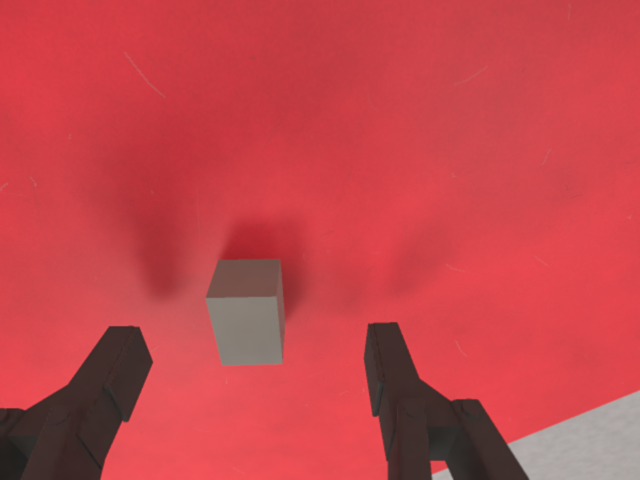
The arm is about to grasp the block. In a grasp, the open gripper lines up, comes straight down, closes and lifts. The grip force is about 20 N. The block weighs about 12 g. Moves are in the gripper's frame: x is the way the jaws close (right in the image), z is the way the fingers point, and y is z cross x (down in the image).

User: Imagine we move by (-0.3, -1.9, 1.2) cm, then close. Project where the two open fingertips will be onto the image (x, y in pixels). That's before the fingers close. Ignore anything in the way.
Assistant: (138, 278) and (357, 276)

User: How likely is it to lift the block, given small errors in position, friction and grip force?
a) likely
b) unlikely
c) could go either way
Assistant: a
